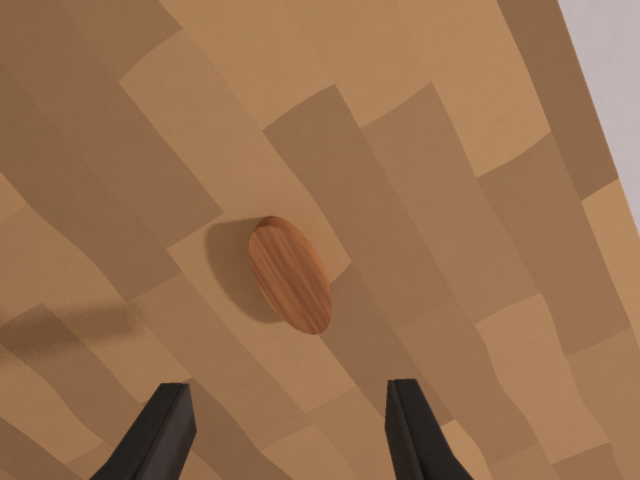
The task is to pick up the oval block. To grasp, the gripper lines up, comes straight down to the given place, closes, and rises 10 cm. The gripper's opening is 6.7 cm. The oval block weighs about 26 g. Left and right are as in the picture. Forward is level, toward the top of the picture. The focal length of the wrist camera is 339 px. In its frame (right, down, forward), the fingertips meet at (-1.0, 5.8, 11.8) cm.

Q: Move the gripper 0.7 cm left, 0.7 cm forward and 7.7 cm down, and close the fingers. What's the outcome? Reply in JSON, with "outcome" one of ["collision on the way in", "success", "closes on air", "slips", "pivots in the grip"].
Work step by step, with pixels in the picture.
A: Open fingertips: (225, 288) and (345, 286)
Their height above the table: 2.4 cm
Way in: clear.
Between the pads: nothing. They close 0.2 cm short of it.
Answer: {"outcome": "closes on air"}

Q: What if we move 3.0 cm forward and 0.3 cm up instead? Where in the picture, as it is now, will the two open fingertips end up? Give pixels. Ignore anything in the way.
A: (179, 338) and (393, 335)

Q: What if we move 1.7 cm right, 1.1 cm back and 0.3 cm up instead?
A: (242, 438) and (433, 434)

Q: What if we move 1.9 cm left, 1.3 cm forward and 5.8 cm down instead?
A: (191, 295) and (326, 293)

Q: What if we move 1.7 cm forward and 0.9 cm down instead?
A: (195, 349) and (384, 346)

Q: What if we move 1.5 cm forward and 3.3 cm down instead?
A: (214, 319) and (371, 316)

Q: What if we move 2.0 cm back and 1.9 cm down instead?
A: (214, 411) and (374, 408)

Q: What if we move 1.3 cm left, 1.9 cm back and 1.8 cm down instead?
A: (181, 410) and (342, 407)

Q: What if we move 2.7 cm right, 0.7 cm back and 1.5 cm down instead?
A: (275, 390) and (444, 387)
